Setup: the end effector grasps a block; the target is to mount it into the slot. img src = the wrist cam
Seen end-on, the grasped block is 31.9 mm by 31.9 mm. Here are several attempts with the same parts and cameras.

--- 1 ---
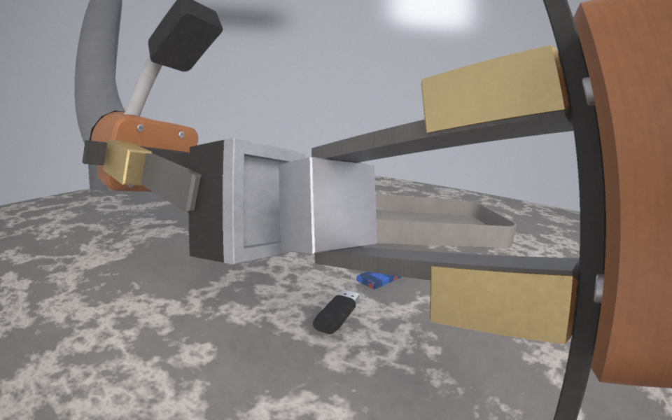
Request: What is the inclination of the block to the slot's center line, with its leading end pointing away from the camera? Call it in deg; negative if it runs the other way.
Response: 19

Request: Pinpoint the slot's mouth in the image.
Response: x=273, y=201

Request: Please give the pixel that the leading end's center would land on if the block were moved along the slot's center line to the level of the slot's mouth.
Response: x=270, y=206

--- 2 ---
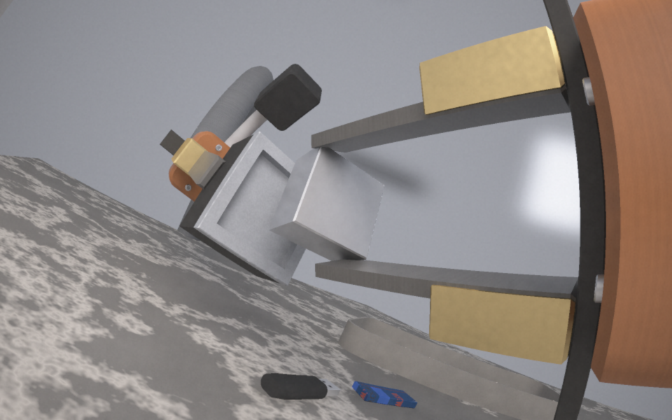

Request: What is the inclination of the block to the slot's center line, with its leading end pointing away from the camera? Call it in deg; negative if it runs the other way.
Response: 6

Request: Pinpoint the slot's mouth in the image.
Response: x=273, y=210

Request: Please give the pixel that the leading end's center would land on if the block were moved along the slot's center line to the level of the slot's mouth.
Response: x=288, y=212

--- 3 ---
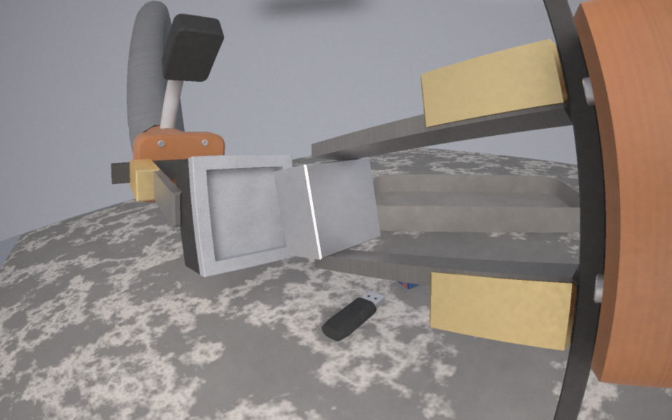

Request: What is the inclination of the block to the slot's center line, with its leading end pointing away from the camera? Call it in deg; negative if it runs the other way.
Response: 0

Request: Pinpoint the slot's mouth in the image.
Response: x=250, y=211

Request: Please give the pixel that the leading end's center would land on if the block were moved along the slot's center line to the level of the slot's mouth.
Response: x=278, y=206

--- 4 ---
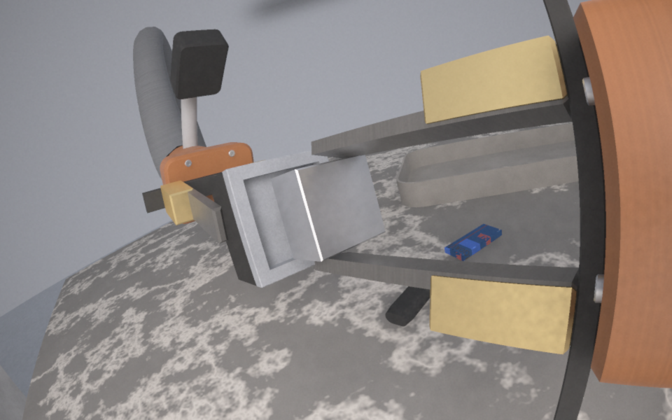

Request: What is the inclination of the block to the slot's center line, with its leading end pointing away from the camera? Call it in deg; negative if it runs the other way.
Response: 0

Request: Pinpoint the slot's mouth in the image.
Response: x=295, y=212

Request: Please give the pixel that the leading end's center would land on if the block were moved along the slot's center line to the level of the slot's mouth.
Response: x=300, y=210

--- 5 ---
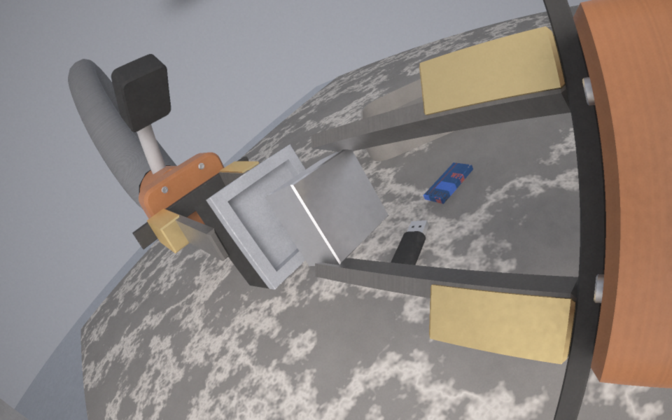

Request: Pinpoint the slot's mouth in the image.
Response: x=282, y=213

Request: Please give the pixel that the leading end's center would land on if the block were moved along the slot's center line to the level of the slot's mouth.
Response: x=285, y=218

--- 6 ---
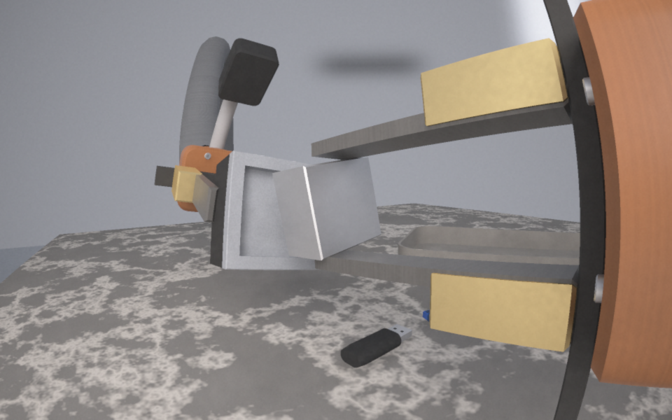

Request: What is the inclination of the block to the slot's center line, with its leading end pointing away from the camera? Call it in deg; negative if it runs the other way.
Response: -7

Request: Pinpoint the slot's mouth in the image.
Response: x=282, y=213

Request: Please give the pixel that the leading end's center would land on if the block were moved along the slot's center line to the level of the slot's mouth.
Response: x=292, y=209

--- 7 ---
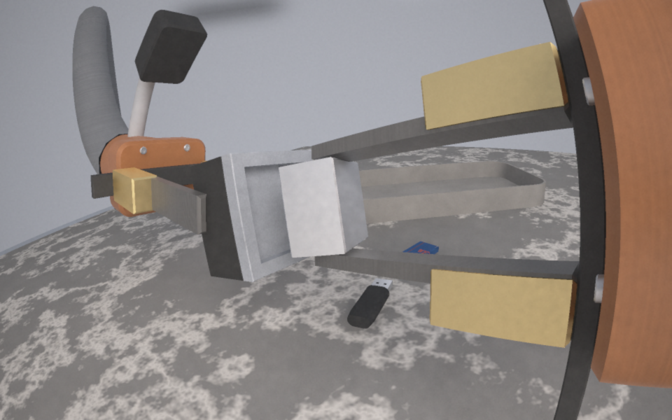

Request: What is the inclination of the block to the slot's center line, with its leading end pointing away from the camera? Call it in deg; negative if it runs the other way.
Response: -15

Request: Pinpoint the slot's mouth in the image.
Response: x=285, y=208

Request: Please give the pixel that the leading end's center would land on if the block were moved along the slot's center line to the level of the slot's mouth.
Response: x=277, y=211

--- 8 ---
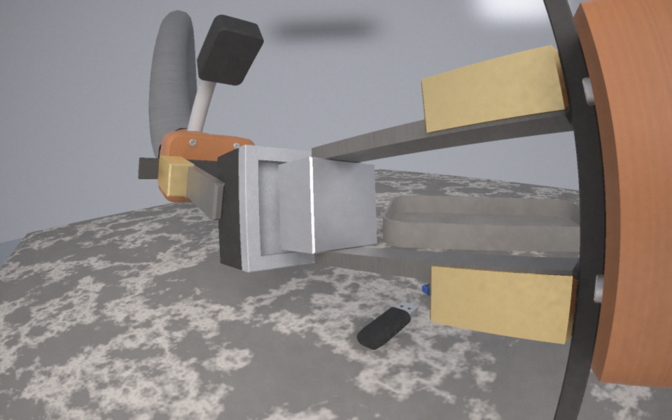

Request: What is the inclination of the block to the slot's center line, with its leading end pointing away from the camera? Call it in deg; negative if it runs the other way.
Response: 0

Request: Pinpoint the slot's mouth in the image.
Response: x=298, y=207

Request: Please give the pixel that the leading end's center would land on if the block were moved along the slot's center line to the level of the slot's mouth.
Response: x=298, y=207
